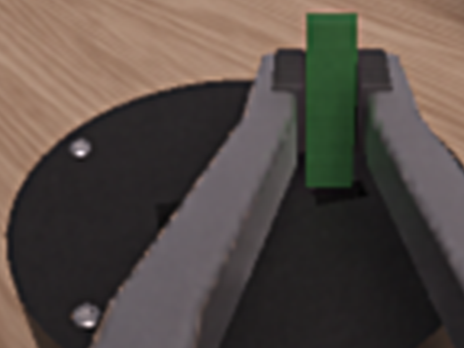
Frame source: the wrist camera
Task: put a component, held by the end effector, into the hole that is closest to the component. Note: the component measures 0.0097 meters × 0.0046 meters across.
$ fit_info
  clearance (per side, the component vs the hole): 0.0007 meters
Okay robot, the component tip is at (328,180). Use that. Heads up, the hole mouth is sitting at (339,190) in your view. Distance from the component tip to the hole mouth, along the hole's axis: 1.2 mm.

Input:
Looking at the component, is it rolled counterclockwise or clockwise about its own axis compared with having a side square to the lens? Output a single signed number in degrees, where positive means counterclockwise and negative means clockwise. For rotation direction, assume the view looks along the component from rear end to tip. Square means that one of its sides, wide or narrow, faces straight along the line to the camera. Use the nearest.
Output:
+1.7
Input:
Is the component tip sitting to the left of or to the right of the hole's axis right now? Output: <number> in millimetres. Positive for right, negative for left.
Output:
-2.3
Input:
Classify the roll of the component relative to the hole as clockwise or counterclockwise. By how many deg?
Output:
15.9° clockwise
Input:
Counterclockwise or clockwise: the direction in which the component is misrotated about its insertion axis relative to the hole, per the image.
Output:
clockwise
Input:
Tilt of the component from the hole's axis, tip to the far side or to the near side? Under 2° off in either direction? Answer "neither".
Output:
neither
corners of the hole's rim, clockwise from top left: (310,186), (359,177), (368,194), (318,203)
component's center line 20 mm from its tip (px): (330,104)
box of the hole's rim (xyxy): [310, 177, 368, 203]
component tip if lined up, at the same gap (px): (339,186)
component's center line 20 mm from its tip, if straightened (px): (330,104)
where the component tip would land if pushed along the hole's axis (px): (328,184)
